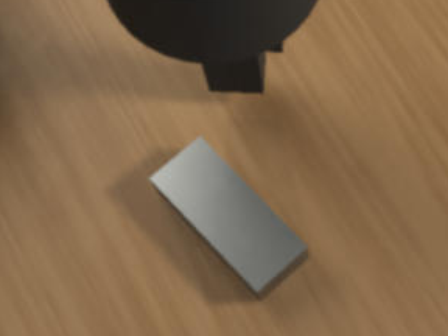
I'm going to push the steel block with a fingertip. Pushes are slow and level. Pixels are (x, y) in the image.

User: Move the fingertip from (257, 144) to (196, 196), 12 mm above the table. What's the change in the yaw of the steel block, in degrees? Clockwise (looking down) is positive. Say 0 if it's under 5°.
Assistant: -43
